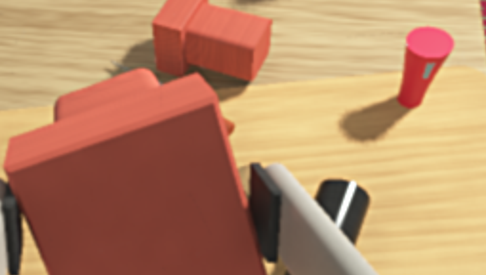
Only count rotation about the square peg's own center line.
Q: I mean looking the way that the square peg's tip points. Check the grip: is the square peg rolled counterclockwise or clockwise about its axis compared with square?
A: Counterclockwise

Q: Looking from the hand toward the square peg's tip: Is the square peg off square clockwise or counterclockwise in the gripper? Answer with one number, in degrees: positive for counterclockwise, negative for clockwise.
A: +17

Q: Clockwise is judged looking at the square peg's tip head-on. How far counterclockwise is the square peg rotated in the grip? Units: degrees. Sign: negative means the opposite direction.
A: -17

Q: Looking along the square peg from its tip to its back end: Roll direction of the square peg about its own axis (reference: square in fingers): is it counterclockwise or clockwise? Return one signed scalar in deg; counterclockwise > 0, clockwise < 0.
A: -17
